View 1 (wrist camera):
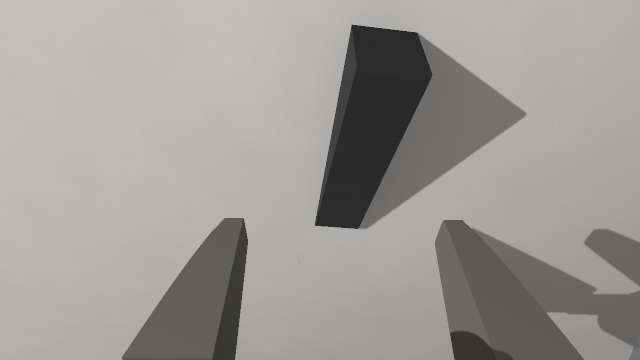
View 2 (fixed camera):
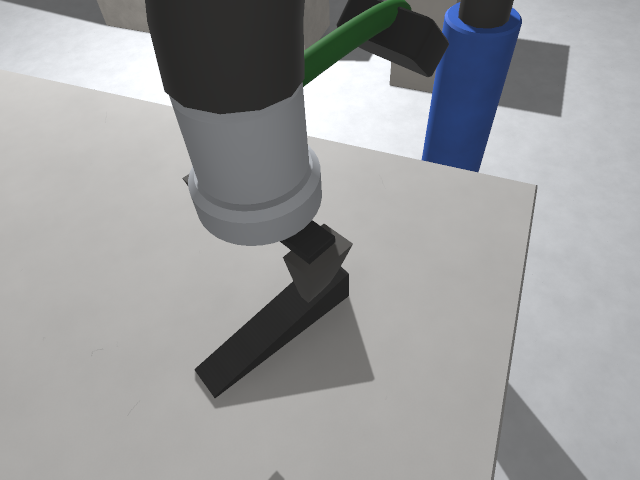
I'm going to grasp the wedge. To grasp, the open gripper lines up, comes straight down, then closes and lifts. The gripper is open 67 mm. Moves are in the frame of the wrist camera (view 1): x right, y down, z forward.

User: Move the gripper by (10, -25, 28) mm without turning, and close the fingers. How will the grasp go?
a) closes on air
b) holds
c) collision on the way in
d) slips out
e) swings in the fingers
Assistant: a
